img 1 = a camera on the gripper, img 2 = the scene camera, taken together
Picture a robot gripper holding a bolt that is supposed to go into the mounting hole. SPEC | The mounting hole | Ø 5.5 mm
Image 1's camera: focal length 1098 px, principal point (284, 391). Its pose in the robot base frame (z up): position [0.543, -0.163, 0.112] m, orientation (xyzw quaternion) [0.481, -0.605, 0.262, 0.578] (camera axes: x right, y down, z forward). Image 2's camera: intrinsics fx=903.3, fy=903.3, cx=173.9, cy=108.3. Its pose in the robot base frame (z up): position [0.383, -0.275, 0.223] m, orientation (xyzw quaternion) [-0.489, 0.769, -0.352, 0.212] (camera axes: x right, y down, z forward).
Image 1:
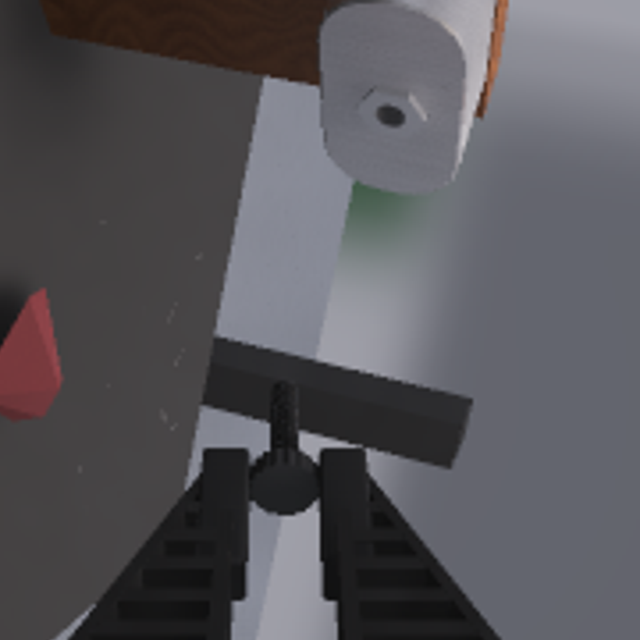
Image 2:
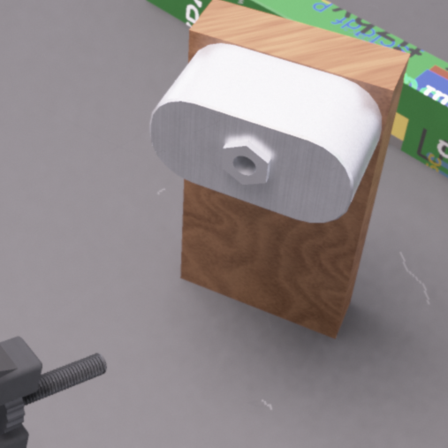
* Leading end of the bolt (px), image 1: (284, 390)
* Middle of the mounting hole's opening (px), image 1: (390, 116)
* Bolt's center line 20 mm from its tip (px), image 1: (284, 480)
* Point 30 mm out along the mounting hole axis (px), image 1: (342, 258)
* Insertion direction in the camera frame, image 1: [0.30, -0.87, 0.40]
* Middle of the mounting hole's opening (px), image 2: (244, 165)
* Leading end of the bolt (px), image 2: (100, 363)
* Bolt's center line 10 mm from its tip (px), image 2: (53, 381)
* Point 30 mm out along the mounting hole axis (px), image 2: (187, 261)
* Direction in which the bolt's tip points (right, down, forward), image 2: [0.76, -0.14, 0.63]
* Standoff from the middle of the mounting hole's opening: 57.3 mm
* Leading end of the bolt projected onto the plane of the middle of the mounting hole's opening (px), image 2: (225, 162)
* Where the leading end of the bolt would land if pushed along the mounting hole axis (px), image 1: (385, 97)

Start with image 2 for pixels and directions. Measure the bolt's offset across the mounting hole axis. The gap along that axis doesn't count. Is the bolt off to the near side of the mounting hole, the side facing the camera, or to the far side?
far

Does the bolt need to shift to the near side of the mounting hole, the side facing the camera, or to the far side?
near

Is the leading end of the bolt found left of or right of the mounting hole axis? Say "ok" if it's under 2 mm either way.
Left

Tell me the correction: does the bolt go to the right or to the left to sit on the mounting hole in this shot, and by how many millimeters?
To the right, 4.0 millimeters

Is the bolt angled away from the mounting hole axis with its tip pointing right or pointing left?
Right

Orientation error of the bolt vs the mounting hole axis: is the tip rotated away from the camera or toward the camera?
Away

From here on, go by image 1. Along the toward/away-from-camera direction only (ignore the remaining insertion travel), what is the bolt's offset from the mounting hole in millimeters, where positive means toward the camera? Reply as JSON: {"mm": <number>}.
{"mm": 4.2}

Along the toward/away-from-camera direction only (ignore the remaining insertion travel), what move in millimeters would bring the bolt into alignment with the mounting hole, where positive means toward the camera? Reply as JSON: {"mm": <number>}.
{"mm": -4.2}

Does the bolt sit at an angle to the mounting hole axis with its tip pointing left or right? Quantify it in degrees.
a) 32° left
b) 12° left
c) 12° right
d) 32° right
b
